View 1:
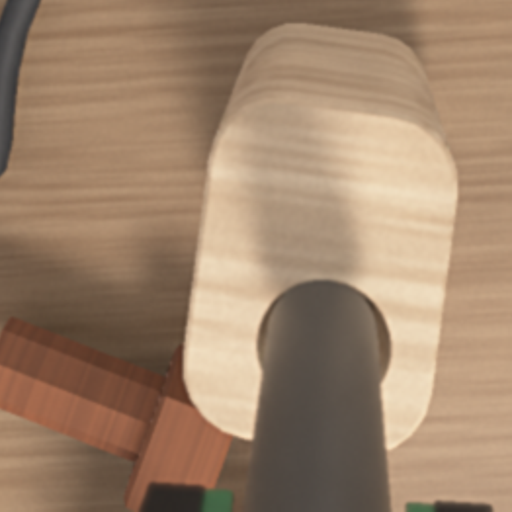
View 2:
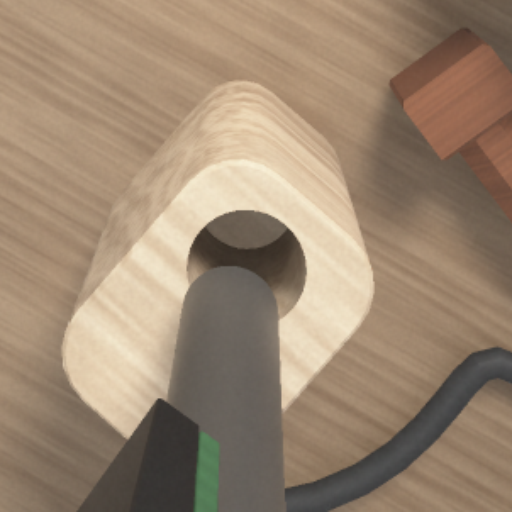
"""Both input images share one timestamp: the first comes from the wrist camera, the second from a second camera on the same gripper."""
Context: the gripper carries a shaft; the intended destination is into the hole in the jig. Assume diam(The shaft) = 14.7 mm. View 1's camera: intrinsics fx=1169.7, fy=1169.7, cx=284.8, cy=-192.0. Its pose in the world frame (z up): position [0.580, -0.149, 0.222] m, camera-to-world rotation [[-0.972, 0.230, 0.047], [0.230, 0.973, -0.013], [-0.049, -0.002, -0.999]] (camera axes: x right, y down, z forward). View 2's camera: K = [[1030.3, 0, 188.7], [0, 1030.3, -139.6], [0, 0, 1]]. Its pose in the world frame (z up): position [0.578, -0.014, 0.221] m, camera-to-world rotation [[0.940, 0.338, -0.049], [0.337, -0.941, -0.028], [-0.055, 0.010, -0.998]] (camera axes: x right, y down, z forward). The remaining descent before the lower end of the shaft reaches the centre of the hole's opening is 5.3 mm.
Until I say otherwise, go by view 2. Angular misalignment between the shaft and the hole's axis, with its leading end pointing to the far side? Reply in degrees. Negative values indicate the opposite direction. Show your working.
Leading end at (230,309)
30 mm back along its center line: (223,419)
If it were straight, that would be at (226,416)
The difference has a component of 3.5 px to the far side
At about 7.96 px/mm, that's 3.5 / 7.96 = 0.4 mm
Its rear end leans asin(0.4 / 30) = 1° that way, so its leading end points to the near side
Final answer: -1
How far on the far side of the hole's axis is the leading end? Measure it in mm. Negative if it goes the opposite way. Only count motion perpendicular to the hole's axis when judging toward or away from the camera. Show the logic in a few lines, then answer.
View 2: leading end at (230,309), hole at (246,269)
View 1: leading end at (322,329), hole at (323,346)
Let g be the gap along the axis, d the offset away from view 2's camera, and s the offset to the right in view 2
s ≈ -2.4 mm
In view 2 it looks 5.7 mm out along the axis: 0.38 g + 0.93 d + 0.02 s = 5.7
In view 1 it looks -2.1 mm out along the axis: 0.42 g - 0.75 d + 0.51 s = -2.1
Solving: g = 5.2 mm, d = 4.1 mm
Final answer: 4.1
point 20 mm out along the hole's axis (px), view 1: (321,421)
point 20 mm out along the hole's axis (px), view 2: (246,327)
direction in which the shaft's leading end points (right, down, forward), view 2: [0.07, -0.02, 1.00]
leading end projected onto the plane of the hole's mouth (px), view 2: (230,294)
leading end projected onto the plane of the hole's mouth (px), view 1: (323,313)
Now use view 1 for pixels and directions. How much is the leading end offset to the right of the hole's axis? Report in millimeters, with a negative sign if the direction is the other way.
-0.3
